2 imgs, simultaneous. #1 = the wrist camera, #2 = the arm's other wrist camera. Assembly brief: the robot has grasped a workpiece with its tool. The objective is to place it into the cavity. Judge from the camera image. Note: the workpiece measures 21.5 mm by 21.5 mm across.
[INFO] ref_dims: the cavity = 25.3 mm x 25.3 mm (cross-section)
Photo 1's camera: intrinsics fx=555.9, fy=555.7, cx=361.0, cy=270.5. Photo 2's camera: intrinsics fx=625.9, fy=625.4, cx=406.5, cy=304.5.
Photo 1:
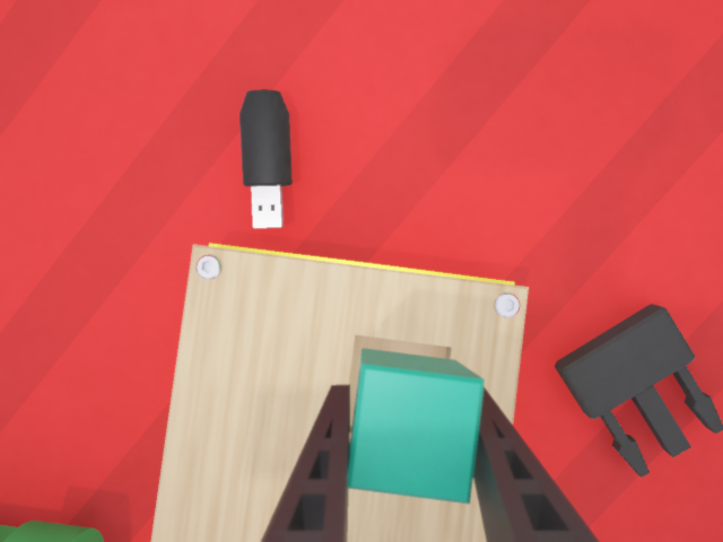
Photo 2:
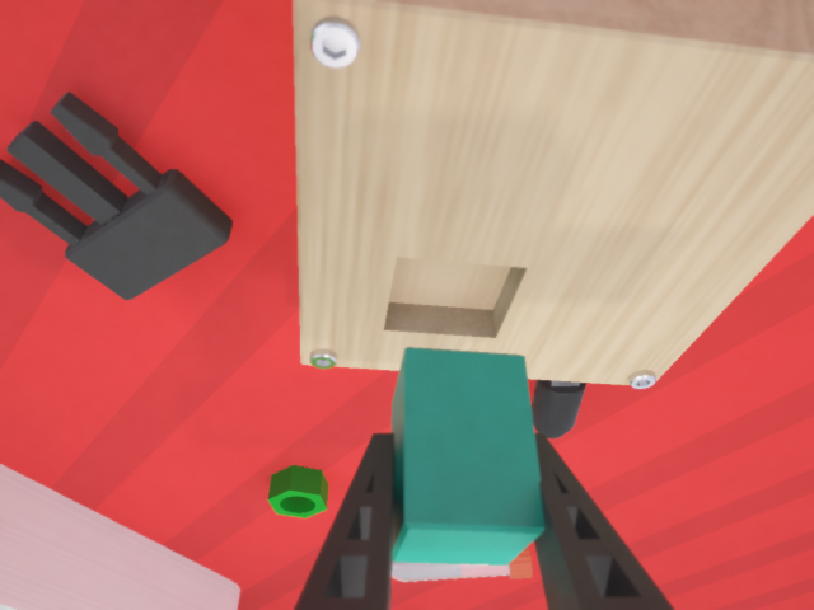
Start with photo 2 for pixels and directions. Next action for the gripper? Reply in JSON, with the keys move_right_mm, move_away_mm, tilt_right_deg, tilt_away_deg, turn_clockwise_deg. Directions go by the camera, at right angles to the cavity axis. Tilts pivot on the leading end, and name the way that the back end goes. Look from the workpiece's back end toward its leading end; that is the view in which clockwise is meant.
{"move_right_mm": 0.1, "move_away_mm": -0.5, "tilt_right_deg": 0, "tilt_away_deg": 0, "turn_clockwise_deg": 0}
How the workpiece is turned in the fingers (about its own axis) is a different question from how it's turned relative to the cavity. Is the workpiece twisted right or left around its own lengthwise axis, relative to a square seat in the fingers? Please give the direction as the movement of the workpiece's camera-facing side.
Right
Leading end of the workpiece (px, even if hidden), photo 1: (402, 400)
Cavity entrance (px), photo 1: (397, 389)
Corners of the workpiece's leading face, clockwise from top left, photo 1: (364, 351), (451, 362), (440, 450), (353, 438)
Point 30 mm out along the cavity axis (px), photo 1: (406, 414)
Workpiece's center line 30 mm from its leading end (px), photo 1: (415, 432)
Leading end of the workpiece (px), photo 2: (453, 377)
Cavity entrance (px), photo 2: (450, 301)
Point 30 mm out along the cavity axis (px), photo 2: (457, 437)
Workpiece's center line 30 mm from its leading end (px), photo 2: (461, 540)
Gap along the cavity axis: 18 mm
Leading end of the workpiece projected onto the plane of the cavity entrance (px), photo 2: (450, 302)
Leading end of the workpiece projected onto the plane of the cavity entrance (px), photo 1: (397, 387)
